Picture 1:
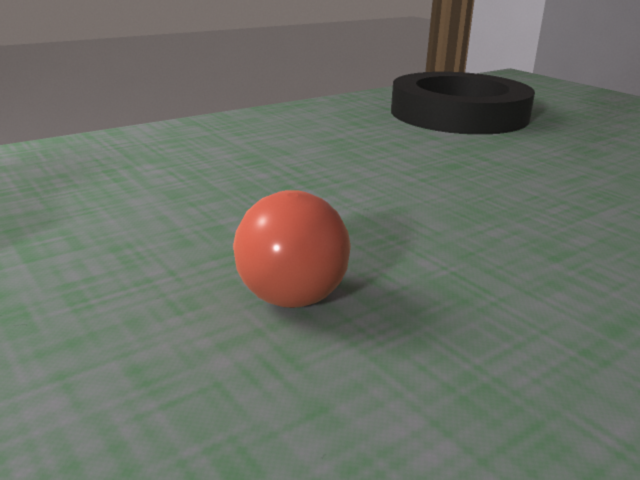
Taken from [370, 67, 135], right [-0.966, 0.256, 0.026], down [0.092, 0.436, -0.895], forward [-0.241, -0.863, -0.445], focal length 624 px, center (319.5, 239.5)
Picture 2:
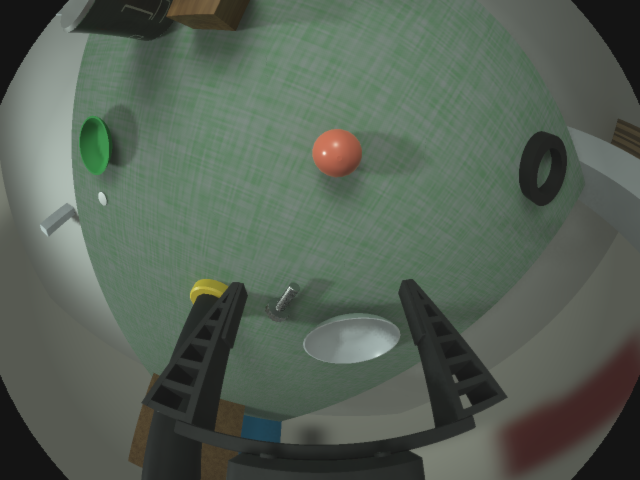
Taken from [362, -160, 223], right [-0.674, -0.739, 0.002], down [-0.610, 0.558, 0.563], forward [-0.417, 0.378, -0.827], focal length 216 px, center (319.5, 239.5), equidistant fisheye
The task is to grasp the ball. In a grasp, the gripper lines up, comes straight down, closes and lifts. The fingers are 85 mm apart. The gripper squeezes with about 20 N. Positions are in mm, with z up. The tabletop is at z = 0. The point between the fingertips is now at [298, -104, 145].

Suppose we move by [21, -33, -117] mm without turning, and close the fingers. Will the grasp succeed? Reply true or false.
true

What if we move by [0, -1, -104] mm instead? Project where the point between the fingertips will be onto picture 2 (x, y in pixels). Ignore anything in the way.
[322, 204]

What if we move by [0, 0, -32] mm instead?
[322, 253]

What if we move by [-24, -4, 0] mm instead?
[354, 306]

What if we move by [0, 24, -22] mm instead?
[295, 281]

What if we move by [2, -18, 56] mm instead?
[360, 382]

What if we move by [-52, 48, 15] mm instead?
[321, 366]

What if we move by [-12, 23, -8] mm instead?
[307, 306]

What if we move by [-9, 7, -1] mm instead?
[324, 301]
